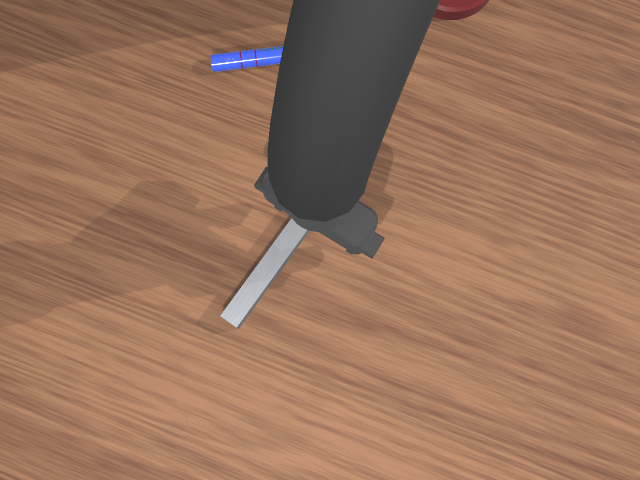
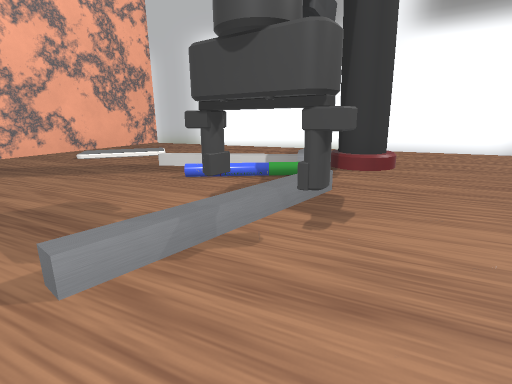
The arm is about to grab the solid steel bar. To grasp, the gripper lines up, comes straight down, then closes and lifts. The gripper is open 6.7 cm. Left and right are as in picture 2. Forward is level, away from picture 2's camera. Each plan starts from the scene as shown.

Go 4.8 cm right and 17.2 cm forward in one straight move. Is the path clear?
Yes

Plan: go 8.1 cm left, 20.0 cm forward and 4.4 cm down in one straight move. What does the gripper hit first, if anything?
The solid steel bar

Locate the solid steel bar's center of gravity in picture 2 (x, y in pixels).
(243, 206)

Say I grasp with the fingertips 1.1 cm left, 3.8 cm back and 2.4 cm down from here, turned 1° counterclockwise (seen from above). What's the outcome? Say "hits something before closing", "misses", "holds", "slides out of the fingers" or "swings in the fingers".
hits something before closing

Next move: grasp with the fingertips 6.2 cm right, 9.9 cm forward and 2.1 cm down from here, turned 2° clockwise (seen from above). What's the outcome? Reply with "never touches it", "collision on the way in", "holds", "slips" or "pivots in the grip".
pivots in the grip

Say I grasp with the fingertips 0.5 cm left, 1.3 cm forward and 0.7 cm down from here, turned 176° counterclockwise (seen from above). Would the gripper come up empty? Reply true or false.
true

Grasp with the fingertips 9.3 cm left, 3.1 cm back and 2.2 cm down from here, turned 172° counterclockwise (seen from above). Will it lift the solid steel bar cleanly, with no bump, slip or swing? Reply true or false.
false

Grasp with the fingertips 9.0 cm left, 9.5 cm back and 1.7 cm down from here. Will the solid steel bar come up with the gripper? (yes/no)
no

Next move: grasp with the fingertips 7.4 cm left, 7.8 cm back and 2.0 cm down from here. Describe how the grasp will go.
It swings in the fingers, since they grip too far from its center of mass.

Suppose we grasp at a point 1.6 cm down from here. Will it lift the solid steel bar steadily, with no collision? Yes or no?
Yes
